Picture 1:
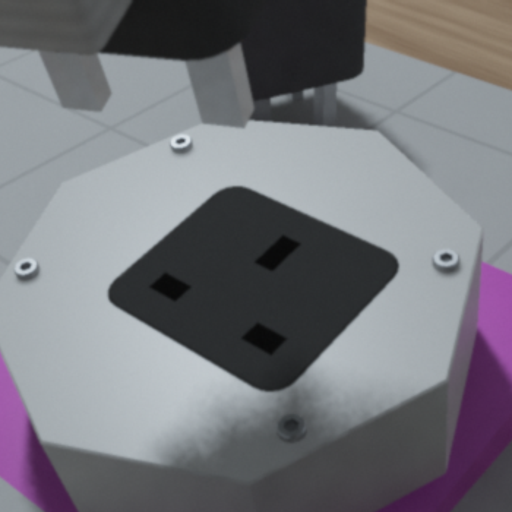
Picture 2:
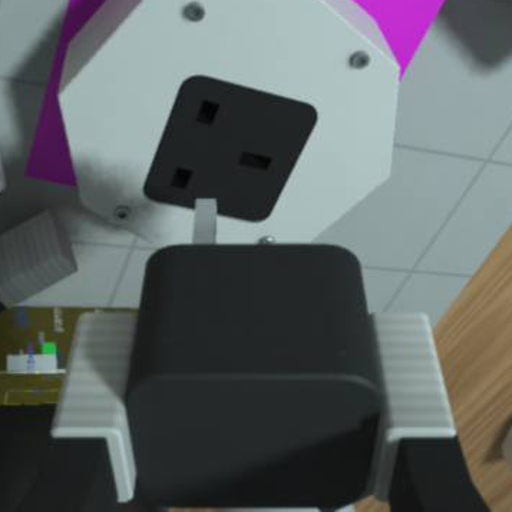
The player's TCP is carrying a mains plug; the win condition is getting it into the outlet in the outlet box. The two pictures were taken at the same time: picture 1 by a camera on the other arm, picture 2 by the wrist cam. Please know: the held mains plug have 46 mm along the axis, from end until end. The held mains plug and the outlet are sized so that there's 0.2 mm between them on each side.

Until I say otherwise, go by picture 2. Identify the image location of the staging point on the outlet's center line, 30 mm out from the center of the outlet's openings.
(238, 232)
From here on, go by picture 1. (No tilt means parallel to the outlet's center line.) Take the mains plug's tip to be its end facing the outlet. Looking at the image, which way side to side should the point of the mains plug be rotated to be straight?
Left
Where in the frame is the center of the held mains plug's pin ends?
(180, 66)
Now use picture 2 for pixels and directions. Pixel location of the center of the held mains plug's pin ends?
(253, 247)
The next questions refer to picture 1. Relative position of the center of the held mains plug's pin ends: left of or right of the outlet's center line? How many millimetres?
Left, 4 mm
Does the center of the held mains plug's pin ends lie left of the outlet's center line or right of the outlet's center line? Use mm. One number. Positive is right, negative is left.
-4
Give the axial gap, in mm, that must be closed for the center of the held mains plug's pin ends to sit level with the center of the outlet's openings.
41 mm
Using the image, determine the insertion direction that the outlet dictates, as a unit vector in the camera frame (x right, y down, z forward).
[0.13, 0.64, 0.76]
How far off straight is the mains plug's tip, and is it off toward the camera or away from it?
5°, away from the camera
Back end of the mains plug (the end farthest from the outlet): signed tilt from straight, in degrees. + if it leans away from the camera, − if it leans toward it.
-5°
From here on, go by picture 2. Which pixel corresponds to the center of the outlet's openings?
(228, 154)
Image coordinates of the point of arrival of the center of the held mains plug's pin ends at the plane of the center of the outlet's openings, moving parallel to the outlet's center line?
(236, 136)
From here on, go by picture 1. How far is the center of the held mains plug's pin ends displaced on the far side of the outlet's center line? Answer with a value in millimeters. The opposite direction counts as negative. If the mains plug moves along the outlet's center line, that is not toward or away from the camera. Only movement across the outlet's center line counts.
5
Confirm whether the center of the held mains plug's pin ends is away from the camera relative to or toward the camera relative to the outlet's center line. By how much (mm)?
Away, 5 mm
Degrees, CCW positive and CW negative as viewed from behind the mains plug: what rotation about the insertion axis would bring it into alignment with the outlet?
-21°
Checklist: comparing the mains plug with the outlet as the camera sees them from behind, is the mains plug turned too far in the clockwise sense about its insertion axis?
No
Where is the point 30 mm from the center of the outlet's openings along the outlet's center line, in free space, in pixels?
(222, 140)
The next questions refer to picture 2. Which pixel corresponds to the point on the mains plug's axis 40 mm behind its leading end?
(253, 415)
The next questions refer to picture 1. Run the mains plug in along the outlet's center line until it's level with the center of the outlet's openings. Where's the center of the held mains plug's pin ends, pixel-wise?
(226, 264)
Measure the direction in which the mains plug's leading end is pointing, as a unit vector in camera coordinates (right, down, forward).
[0.16, 0.56, 0.82]
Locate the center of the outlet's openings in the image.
(250, 278)
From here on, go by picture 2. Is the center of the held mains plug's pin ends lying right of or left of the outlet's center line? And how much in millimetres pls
Right, 3 mm
